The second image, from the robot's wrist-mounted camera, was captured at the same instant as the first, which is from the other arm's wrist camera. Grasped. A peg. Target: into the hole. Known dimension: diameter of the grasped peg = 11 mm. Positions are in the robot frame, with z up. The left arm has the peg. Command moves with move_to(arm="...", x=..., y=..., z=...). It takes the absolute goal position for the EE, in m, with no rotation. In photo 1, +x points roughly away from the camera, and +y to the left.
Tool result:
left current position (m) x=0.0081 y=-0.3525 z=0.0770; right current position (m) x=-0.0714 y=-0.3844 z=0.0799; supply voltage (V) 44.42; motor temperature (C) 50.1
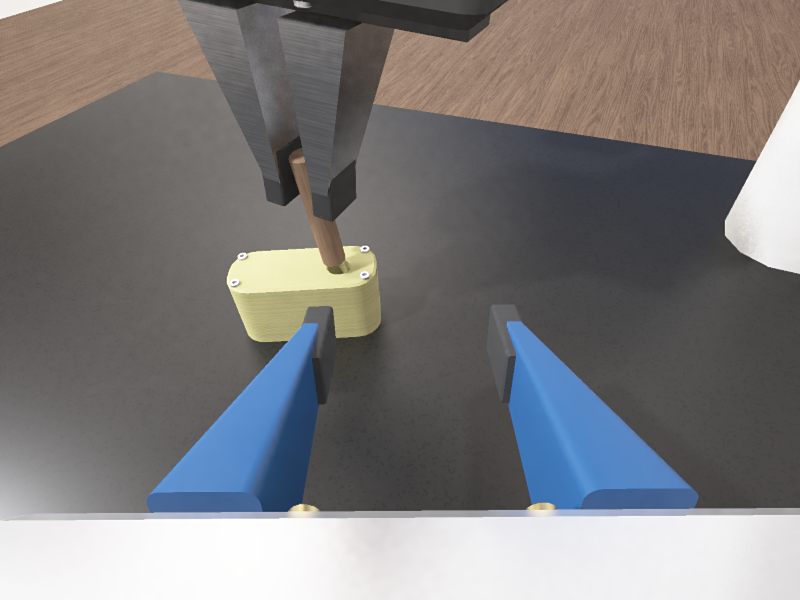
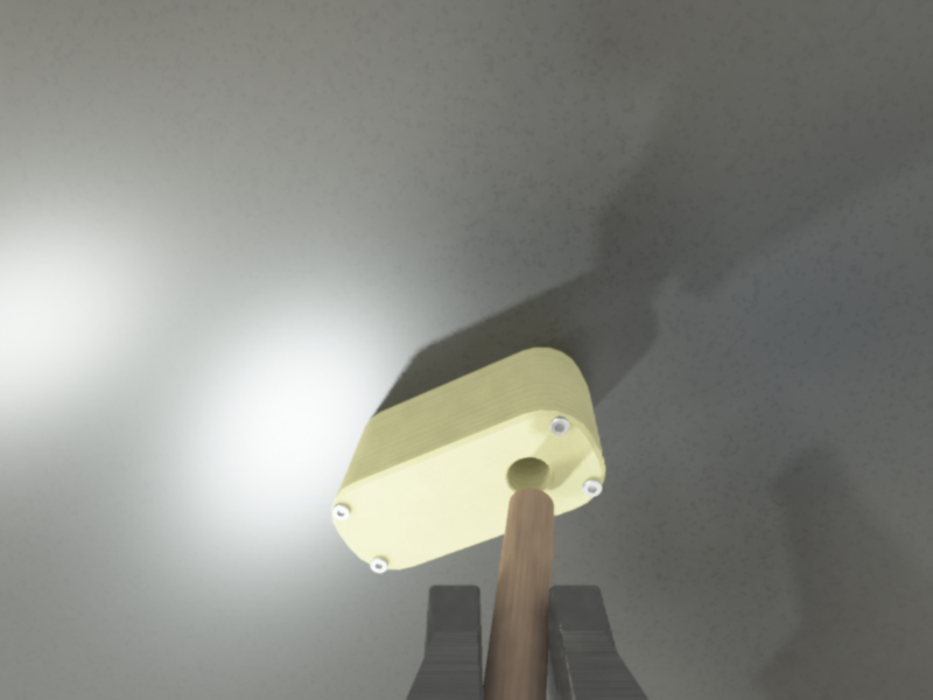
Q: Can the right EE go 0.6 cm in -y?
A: move_to(arm="right", x=-0.0714, y=-0.3904, z=0.0799)
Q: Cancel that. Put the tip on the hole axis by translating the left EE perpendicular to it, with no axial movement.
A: move_to(arm="left", x=0.0110, y=-0.3537, z=0.0770)
